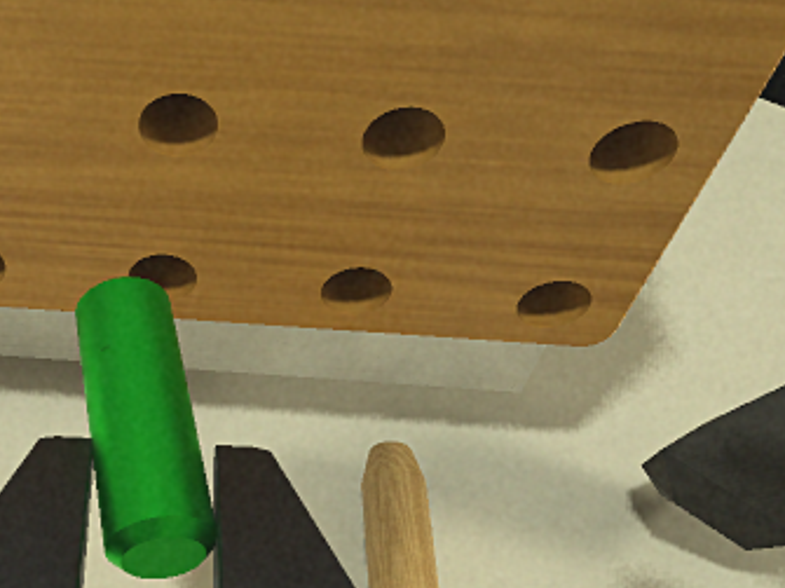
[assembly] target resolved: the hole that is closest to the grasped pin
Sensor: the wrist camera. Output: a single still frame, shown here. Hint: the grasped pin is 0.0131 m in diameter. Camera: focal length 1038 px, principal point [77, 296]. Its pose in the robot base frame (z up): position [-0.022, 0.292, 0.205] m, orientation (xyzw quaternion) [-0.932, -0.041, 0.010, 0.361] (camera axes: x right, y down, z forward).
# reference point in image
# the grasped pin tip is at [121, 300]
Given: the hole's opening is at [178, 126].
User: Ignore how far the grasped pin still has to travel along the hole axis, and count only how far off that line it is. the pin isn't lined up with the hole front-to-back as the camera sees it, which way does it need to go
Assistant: back, away from the camera
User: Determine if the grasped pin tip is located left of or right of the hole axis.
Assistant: left
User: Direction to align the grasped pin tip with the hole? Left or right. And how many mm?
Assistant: 7 mm right
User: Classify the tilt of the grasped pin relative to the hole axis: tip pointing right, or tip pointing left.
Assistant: left
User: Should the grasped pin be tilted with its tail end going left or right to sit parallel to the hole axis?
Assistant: left
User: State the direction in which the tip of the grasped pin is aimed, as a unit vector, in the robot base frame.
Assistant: [-0.18, 0.98, 0.01]
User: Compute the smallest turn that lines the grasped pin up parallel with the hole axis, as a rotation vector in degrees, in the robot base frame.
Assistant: [0, 0, -10]
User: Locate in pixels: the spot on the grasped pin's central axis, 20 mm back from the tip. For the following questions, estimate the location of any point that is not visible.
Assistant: [140, 419]
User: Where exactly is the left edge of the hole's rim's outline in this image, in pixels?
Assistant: [138, 124]
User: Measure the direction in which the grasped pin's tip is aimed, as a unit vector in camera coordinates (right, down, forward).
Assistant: [-0.09, -0.74, 0.66]
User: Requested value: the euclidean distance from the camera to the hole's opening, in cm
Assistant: 18.0 cm
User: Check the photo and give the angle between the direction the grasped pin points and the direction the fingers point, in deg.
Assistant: 11
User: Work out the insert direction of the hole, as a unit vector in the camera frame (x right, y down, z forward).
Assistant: [0.08, -0.74, 0.67]
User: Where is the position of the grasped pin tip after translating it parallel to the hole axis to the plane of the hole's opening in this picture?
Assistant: [136, 100]
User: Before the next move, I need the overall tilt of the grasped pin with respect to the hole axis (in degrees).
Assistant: 10
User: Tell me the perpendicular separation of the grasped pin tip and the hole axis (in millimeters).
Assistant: 9
